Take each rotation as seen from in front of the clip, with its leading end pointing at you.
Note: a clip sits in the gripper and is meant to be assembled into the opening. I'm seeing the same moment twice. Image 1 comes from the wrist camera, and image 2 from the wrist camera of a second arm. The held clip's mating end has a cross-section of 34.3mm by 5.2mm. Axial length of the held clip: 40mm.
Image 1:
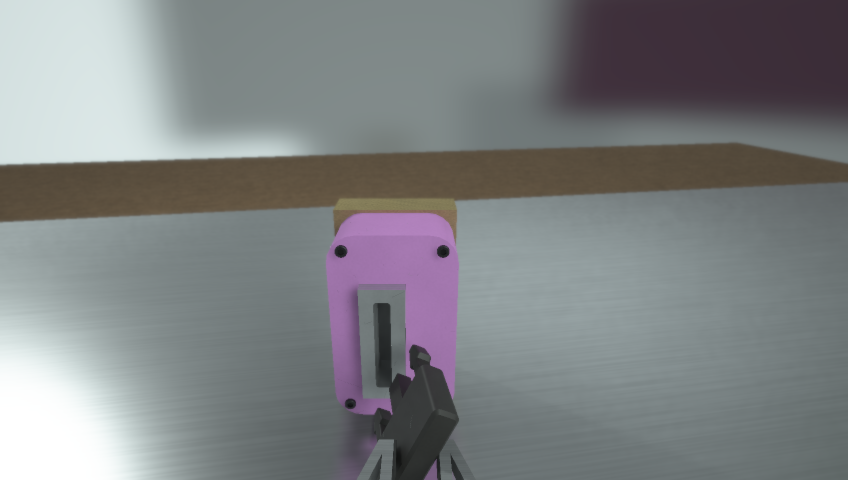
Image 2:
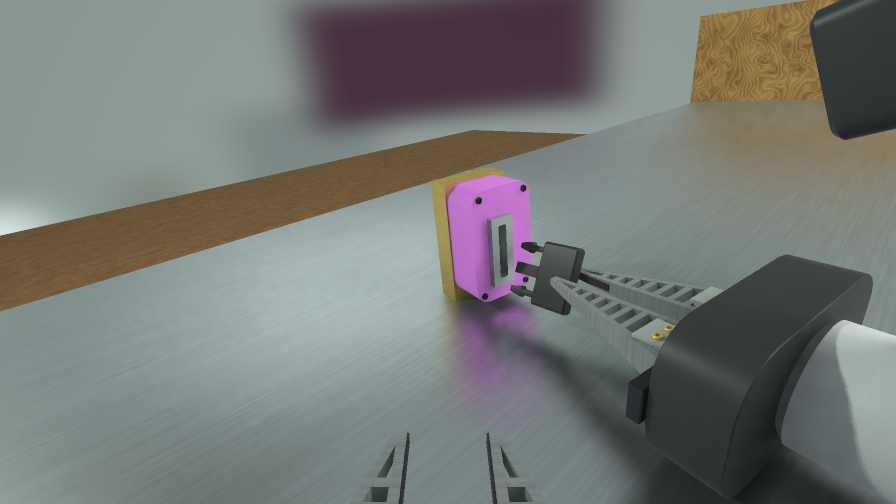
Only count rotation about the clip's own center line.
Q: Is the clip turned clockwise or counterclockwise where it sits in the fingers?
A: counterclockwise
